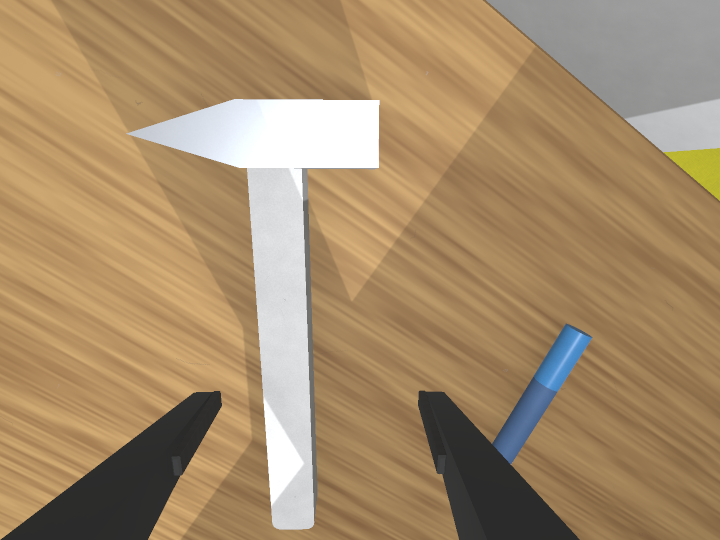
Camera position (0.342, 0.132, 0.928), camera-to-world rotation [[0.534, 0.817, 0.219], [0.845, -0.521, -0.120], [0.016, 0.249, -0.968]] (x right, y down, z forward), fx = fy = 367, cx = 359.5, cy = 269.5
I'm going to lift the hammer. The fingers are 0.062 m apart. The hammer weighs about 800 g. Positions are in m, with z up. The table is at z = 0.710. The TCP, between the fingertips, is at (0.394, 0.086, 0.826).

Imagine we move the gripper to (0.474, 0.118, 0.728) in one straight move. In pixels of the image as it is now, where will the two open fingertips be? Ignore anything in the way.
(400, 375) and (501, 375)

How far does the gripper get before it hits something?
All the way
